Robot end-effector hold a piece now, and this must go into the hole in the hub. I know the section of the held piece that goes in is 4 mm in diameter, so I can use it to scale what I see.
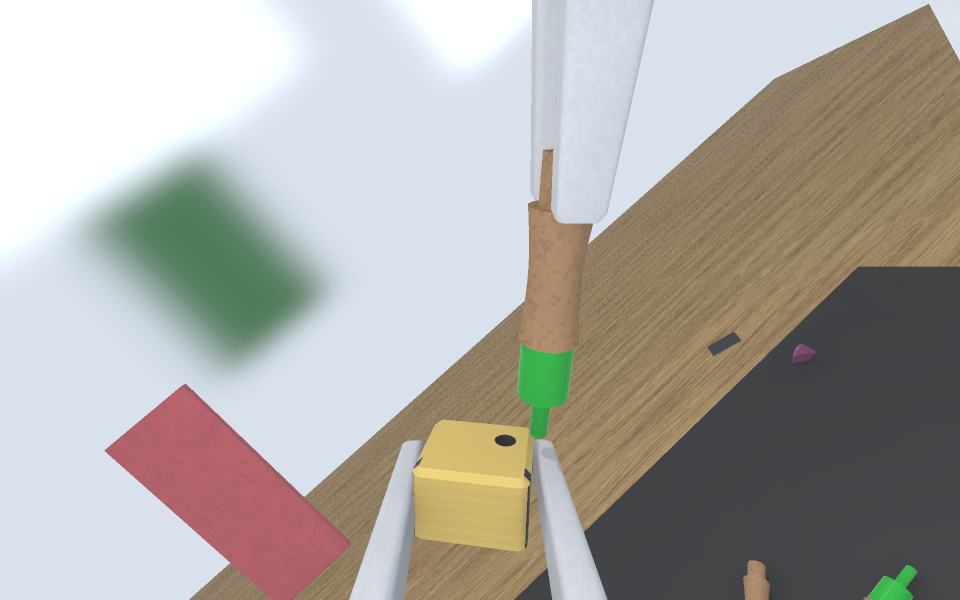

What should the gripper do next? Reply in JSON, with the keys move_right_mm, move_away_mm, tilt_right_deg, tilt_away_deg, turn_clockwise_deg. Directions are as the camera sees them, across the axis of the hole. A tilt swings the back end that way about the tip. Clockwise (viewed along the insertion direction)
{"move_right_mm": -7.2, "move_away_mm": -2.2, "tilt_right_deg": -2, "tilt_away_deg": 8, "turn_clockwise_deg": 0}
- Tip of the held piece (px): [538, 433]
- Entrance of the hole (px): [505, 440]
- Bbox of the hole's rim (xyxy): [495, 435, 515, 446]
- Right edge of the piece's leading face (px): [547, 433]
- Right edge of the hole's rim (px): [515, 441]
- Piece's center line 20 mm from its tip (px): [546, 354]
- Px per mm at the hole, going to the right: 4.5
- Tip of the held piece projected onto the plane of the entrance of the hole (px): [538, 437]
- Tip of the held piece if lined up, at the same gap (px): [505, 436]
